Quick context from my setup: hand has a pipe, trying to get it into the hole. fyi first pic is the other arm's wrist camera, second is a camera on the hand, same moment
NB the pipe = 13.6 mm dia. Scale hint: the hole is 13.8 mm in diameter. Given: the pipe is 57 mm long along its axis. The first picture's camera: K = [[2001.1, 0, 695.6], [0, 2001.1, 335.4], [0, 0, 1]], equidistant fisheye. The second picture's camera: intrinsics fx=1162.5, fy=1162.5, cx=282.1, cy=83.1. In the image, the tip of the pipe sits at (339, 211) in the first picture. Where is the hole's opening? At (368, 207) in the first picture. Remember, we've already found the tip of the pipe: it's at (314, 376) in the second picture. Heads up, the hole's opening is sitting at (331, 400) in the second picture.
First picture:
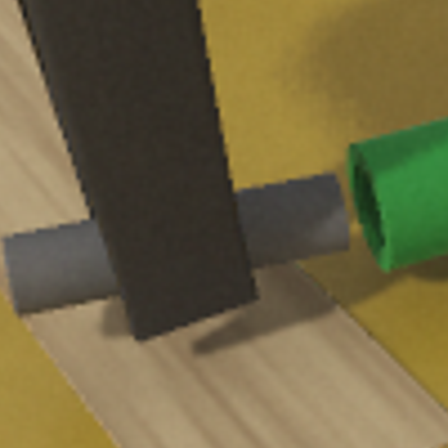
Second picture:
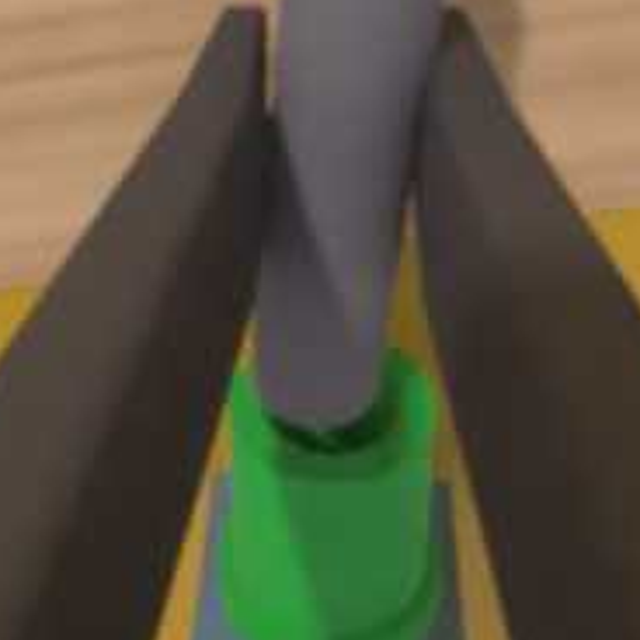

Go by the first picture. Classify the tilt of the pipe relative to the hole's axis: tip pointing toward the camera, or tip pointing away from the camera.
Toward

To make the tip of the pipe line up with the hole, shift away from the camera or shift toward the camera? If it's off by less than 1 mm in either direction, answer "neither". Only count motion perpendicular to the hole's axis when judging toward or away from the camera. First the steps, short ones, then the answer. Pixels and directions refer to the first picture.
The first picture: tip at (339, 211), hole at (368, 207)
The second picture: tip at (314, 376), hole at (331, 400)
Let g be the gap along the axis, d the offset away from the first picture's camera, and s the offset downward in the first picture
s ≈ -0.7 mm
In the first picture it looks 4.9 mm out along the axis: 0.98 g + 0.21 d = 4.9
In the second picture it looks -1.9 mm across the axis (right is positive): 0.82 d - 0.57 s = -1.9
Solving: g = 5.6 mm, d = -2.8 mm
Final answer: Away
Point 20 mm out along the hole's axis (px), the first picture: (257, 239)
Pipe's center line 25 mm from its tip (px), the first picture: (194, 239)
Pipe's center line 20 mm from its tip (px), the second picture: (332, 229)
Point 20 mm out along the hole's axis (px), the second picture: (333, 254)
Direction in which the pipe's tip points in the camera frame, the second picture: [-0.07, 0.84, 0.54]
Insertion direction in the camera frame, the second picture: [0.01, 0.87, 0.50]
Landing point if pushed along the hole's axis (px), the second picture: (313, 414)
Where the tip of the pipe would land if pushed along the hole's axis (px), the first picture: (370, 202)

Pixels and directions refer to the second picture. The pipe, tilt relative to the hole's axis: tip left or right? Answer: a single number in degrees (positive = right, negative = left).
-5

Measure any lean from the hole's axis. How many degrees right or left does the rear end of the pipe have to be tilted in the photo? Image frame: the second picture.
5° left.
